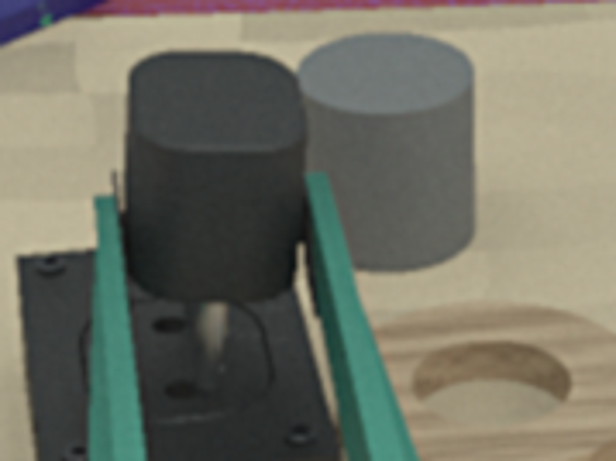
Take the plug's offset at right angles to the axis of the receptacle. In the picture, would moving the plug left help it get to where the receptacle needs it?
Yes

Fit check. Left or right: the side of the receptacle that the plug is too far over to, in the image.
Right

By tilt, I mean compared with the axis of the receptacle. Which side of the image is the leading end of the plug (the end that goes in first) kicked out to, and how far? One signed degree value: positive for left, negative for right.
5°

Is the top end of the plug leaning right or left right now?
Right
